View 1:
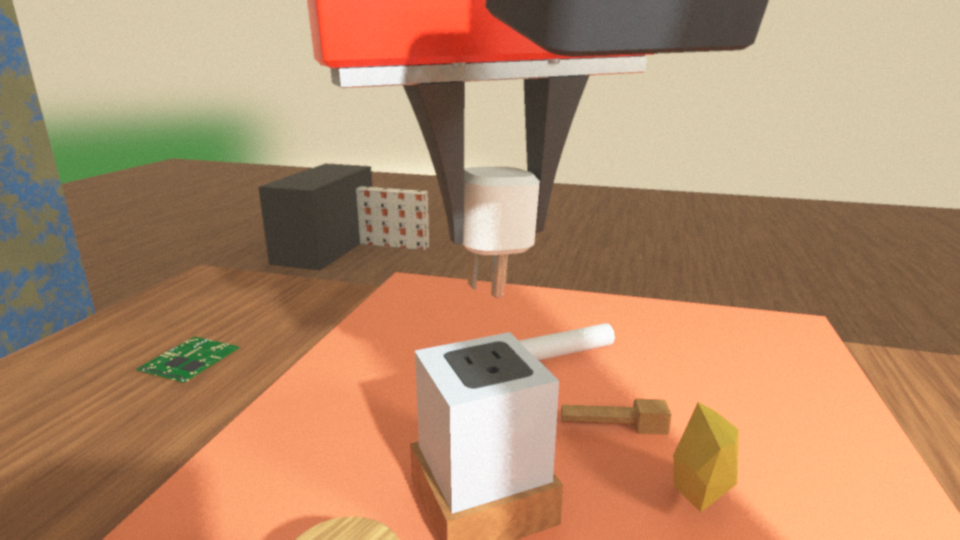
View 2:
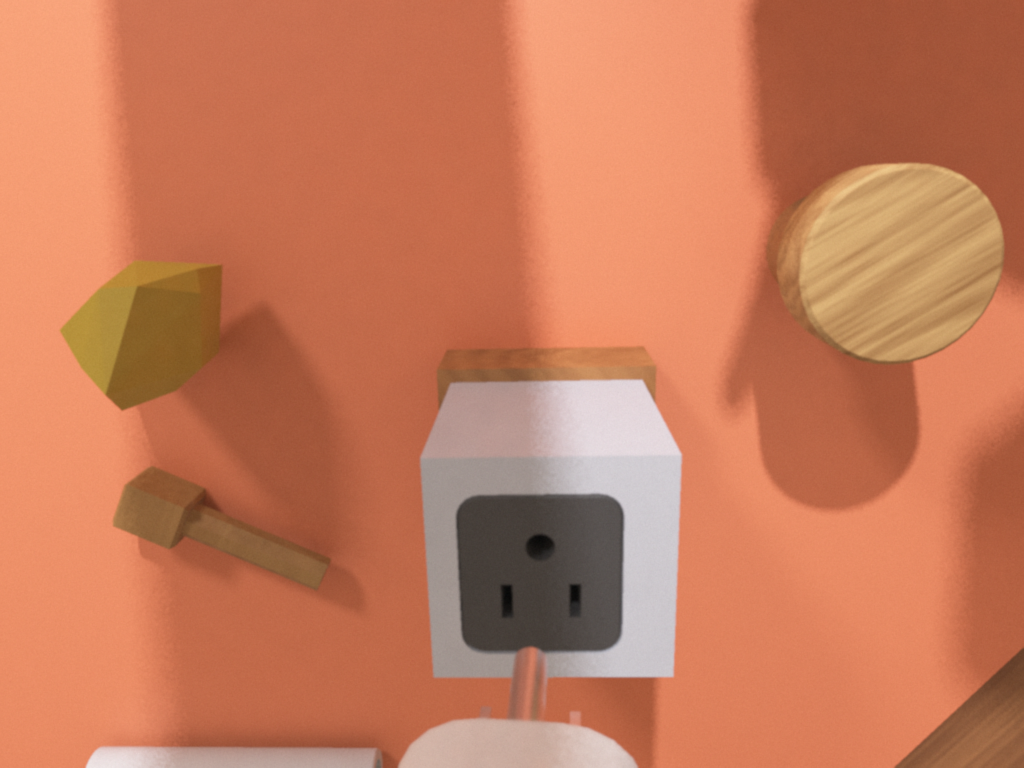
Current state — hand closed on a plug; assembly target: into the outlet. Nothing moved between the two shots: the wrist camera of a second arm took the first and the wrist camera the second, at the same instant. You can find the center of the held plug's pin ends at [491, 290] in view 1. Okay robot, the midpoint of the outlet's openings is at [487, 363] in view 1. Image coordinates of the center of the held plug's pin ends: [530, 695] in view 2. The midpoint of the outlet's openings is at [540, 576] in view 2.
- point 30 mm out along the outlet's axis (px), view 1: [487, 297]
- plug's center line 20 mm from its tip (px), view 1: [494, 242]
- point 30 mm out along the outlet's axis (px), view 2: [542, 681]
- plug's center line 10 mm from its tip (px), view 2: [526, 747]
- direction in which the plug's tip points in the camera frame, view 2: [0.08, -0.27, 0.96]
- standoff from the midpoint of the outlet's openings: 32.9 mm
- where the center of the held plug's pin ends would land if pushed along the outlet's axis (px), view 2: [531, 576]
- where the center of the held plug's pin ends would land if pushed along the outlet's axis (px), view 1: [490, 362]
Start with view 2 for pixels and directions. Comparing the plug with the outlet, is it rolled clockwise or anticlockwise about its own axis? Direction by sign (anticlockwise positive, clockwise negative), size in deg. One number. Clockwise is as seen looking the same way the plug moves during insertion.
-1
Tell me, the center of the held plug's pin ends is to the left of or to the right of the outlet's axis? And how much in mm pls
left, 1.6 mm
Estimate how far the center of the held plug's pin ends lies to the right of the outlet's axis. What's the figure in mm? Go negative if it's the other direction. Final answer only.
-1.6
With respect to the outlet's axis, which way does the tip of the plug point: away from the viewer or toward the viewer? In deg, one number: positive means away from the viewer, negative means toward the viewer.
0
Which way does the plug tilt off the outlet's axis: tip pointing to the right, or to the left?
right
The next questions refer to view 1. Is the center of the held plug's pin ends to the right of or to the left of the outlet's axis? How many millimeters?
right, 1.5 mm
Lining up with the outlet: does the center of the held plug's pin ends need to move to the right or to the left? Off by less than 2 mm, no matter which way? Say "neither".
neither
